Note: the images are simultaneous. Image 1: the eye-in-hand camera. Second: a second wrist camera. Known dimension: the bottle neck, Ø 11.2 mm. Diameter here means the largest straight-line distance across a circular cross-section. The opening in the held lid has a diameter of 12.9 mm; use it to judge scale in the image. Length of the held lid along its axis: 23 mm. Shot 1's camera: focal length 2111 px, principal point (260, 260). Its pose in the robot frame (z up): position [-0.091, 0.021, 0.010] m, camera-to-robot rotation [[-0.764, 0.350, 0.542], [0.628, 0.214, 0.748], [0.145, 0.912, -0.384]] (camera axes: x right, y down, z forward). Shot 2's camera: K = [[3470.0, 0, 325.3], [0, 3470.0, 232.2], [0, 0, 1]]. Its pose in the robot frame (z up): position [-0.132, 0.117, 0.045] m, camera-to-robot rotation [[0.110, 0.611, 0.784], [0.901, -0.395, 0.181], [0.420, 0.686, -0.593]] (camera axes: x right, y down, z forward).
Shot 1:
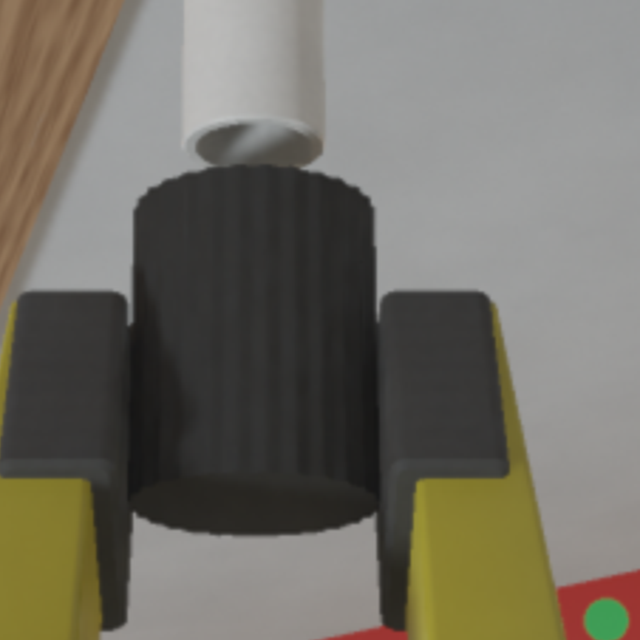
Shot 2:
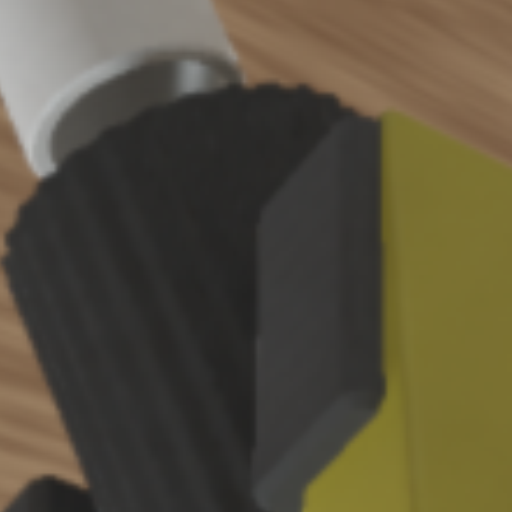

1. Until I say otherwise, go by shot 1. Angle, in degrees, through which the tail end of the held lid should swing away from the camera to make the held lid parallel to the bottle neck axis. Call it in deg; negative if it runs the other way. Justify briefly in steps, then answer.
Leading end at (254, 213)
20 mm back along its center line: (254, 464)
If it were straight, that would be at (254, 464)
The difference has a component of 0.0 px farther from the camera
At about 3.77 px/mm, that's 0.0 / 3.77 = 0.0 mm
Its tail end leans asin(0.0 / 20) = 0° that way
Answer: 0
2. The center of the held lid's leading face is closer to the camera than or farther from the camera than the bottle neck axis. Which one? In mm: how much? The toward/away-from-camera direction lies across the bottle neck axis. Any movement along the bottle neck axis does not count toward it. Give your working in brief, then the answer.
Shot 1: leading end at (254, 213), bottle neck at (253, 148)
Shot 2: leading end at (187, 207), bottle neck at (138, 122)
Let g be the gap along the axis, d the offset away from shot 1's camera, and s the offset to the right in shot 1
s ≈ 0.1 mm
In shot 1 it looks 5.0 mm out along the axis: 0.91 g + 0.42 d = 5.0
In shot 2 it looks 0.5 mm across the axis (right is positive): 0.69 d + 0.72 s = 0.5
Solving: g = 5.2 mm, d = 0.6 mm
Answer: farther, 0.6 mm
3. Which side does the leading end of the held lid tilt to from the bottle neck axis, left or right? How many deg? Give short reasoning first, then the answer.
Leading end at (254, 213)
20 mm back along its center line: (254, 464)
If it were straight, that would be at (254, 464)
The difference has a component of 0.1 px left
At about 13.63 px/mm, that's 0.1 / 13.63 = 0.0 mm
Its tail end leans asin(0.0 / 20) = 0° that way
Answer: 0°
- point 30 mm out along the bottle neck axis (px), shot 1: (253, 526)
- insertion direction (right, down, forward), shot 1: [0.00, -0.93, 0.37]
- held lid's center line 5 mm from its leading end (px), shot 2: (223, 290)
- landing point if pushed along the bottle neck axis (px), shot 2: (150, 122)
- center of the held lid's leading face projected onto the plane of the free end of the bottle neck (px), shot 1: (254, 151)
